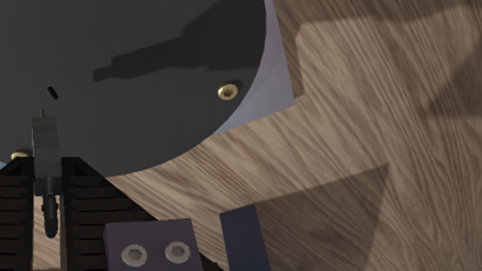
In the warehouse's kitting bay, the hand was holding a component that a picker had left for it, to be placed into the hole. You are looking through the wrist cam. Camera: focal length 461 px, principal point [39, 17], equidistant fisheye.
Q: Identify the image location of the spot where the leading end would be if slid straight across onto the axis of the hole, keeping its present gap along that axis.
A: [50, 118]
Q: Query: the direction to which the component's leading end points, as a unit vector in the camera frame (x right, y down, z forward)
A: [-0.04, -0.48, 0.88]
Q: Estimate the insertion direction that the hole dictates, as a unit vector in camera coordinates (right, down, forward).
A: [0.09, -0.52, 0.85]
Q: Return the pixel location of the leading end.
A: [42, 114]
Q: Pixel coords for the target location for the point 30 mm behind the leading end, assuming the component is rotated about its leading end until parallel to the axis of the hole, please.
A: [31, 200]
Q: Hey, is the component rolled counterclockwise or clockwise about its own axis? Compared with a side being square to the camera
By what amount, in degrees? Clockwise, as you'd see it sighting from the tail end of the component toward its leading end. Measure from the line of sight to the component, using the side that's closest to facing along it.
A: clockwise, 3.8°
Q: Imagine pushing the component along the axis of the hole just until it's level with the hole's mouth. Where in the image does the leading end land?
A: [46, 89]
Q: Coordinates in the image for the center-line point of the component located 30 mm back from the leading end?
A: [49, 197]
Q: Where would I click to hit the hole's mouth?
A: [53, 93]
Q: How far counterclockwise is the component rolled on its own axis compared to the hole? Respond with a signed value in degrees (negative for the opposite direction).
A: -28.1
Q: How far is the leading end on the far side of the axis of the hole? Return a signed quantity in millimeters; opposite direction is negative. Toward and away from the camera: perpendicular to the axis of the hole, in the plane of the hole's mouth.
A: -1
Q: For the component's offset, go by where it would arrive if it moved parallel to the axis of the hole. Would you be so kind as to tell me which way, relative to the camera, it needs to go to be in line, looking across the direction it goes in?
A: Away from the camera
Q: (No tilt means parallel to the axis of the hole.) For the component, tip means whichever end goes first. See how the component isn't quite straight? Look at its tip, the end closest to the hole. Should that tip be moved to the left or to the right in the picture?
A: Right
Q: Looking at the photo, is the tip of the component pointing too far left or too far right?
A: It's pointing too far left.
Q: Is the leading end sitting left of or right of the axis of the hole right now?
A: left
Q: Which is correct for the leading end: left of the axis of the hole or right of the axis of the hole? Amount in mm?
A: left, 2 mm
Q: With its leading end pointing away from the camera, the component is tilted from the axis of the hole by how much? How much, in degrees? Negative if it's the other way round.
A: 3.4
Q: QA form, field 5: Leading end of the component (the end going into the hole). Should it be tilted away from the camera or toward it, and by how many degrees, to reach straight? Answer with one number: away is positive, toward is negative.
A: -3.4°
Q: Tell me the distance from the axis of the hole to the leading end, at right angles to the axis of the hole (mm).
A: 2 mm
